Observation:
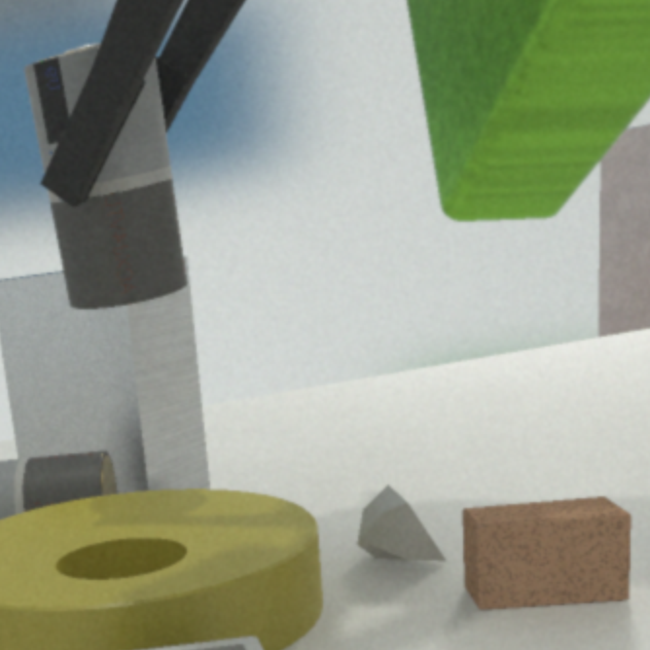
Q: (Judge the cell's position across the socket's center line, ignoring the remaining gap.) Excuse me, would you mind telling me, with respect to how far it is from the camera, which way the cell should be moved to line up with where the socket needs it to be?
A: Nearer the camera

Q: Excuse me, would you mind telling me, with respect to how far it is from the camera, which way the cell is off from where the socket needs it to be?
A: Too far from the camera

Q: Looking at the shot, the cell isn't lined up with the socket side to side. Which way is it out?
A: Right

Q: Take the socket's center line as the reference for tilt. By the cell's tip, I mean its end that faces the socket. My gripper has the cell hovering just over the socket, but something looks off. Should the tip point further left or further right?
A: Further left.

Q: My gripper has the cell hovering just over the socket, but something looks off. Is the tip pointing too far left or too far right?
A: Too far right.

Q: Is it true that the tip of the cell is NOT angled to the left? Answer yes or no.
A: yes

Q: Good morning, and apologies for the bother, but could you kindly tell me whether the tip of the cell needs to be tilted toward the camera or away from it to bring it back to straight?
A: Toward

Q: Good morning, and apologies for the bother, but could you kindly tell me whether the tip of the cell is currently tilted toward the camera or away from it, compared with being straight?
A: Away

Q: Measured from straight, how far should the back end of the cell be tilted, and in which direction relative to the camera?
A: 7°, away from the camera
